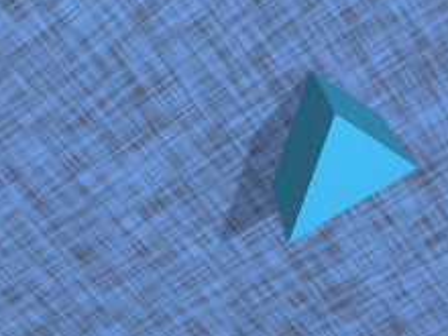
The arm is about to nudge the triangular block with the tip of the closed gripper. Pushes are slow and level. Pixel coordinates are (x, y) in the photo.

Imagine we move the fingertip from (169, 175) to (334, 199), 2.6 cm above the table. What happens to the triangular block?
It slides, and turns counterclockwise by about 55° (seen from above).

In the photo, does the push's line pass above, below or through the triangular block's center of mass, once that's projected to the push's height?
Below it

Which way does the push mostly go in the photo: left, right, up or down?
right
